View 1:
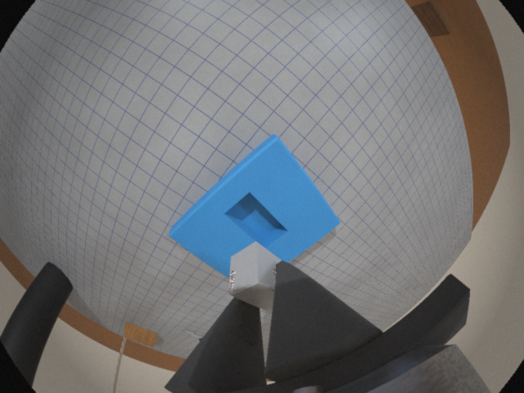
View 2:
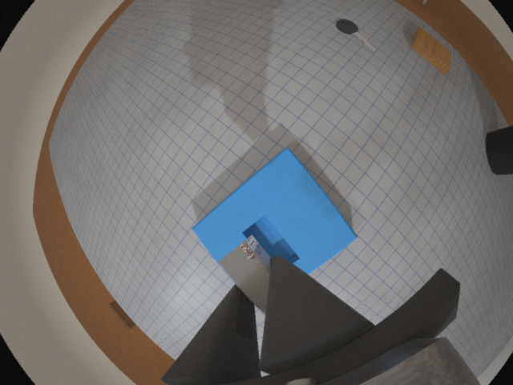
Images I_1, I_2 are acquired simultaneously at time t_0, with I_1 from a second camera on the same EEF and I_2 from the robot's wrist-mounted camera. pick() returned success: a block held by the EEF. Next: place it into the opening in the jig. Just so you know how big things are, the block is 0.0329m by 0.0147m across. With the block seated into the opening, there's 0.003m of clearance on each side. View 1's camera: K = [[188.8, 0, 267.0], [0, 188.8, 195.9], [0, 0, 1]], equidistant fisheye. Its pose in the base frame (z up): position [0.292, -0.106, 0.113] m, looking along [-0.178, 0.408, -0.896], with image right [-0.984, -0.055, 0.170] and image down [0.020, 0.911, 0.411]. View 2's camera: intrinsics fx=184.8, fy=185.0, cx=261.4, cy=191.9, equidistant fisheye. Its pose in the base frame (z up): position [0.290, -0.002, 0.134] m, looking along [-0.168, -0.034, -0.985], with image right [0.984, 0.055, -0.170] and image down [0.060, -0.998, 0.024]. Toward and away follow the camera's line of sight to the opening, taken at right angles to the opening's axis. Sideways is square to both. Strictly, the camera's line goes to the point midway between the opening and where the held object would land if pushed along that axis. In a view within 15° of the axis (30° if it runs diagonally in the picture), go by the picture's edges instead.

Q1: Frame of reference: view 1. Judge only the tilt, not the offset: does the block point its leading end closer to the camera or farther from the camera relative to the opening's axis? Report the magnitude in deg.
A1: closer, 6 degrees

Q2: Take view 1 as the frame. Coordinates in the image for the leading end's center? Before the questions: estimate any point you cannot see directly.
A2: (267, 265)

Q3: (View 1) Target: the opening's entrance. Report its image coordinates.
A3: (257, 223)

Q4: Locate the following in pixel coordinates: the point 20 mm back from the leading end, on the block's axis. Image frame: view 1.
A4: (271, 302)

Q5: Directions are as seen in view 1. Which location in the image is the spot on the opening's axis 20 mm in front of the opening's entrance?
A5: (262, 242)

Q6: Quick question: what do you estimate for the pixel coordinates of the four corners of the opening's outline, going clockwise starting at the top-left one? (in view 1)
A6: (224, 213), (249, 192), (288, 231), (264, 248)

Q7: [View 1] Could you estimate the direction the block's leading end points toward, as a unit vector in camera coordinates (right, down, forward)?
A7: [-0.08, -0.53, 0.85]

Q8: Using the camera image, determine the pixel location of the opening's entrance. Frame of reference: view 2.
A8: (270, 246)

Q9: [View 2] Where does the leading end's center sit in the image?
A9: (261, 269)

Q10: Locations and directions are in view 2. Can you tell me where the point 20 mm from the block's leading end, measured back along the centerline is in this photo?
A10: (257, 284)

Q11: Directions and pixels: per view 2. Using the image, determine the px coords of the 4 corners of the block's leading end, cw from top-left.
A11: (231, 252), (251, 236), (291, 283), (271, 298)

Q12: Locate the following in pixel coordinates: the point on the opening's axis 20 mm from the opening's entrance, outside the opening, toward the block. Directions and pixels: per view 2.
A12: (266, 256)

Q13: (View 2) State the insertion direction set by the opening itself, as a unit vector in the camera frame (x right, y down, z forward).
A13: [0.17, -0.02, 0.99]

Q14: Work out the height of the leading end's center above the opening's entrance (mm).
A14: 37.6 mm

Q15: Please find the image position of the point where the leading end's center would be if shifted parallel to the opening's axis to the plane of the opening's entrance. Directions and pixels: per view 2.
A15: (271, 246)

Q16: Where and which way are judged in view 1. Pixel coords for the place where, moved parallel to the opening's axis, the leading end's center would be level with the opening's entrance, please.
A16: (257, 222)

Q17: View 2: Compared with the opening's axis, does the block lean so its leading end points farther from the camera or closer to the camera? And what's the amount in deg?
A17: farther, 9 degrees

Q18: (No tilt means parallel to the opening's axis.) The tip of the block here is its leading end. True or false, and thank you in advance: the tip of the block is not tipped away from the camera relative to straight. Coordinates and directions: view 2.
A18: False
